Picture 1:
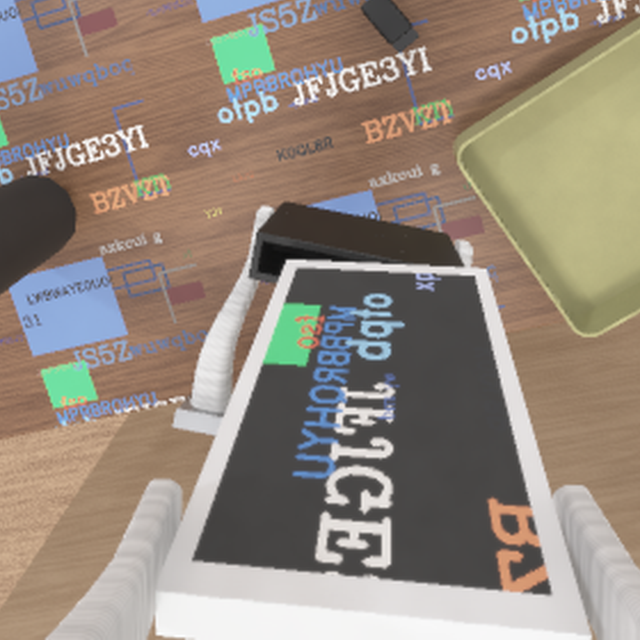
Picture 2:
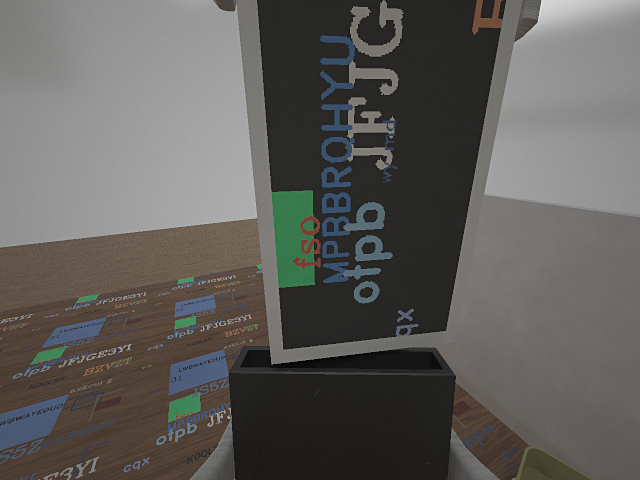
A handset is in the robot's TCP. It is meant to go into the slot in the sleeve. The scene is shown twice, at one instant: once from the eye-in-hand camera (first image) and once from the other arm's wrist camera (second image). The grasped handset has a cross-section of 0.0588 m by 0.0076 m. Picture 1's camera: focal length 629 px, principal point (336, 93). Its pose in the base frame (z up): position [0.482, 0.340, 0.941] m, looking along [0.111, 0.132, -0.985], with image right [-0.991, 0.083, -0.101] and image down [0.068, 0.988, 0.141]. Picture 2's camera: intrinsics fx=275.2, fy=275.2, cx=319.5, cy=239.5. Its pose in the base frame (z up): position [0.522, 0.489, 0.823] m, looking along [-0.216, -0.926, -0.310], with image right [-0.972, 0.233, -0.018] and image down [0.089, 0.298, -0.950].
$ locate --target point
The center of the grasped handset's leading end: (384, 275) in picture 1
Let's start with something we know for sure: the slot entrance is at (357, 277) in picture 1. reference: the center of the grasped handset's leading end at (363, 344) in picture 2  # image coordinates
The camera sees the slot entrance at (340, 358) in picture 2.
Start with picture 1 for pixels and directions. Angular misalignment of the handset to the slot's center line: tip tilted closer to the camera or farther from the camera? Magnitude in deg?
closer, 11.3°
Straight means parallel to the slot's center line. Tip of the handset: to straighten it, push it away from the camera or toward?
Away
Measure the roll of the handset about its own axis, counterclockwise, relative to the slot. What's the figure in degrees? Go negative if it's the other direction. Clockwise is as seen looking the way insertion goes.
9.7
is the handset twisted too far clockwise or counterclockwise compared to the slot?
counterclockwise
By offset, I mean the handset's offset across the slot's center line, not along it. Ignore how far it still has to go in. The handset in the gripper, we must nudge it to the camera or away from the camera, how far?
Away from the camera, 2 mm.
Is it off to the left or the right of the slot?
right
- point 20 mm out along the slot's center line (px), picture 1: (355, 297)
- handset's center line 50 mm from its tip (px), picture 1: (378, 382)
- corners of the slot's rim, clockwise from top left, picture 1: (262, 241), (460, 281), (454, 313), (257, 272)
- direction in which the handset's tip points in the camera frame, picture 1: [0.10, -0.19, 0.98]
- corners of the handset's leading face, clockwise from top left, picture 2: (271, 346), (441, 327), (454, 342), (271, 364)
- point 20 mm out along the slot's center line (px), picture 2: (340, 298)
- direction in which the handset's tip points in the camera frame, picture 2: [0.01, 0.94, 0.35]
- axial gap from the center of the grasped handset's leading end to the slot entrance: 3 mm
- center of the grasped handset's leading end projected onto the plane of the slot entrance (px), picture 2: (363, 353)
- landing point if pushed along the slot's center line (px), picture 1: (384, 272)
